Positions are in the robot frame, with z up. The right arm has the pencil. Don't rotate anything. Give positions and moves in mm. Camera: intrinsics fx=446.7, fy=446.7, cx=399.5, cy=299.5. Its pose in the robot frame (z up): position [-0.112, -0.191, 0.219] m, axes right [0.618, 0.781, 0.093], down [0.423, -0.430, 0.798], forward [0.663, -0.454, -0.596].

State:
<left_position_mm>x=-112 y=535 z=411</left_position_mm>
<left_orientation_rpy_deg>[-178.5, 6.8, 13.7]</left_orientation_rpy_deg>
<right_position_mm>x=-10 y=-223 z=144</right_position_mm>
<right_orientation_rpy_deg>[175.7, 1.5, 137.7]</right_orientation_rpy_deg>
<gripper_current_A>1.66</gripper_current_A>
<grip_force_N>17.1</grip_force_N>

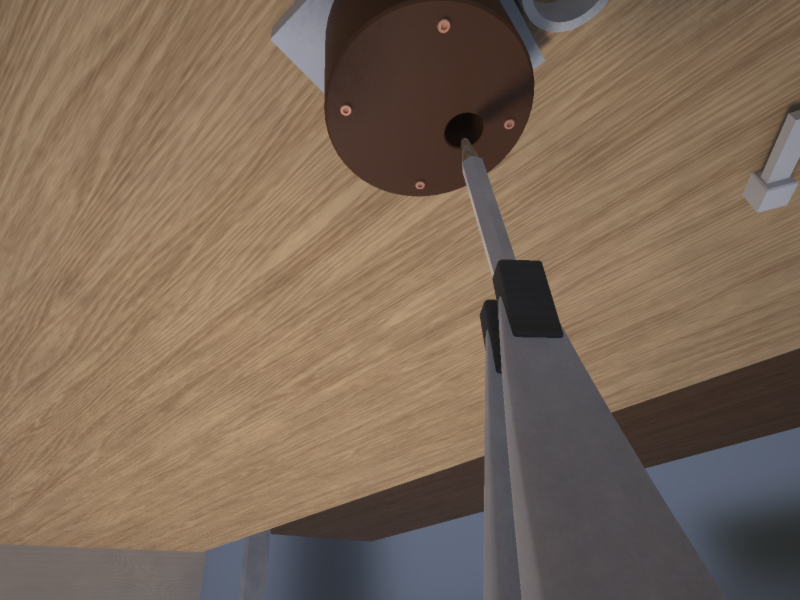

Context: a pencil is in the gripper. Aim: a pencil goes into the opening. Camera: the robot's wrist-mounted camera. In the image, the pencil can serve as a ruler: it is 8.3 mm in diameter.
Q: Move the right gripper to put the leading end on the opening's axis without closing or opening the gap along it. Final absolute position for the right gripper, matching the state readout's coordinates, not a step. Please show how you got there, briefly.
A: Now at x=-10 y=-223 z=144
Move by x=1 y=1 z=0
x: -10 + 1 = -9
y: -223 + 1 = -222
z: 144 + 0 = 144
Answer: x=-9 y=-222 z=144
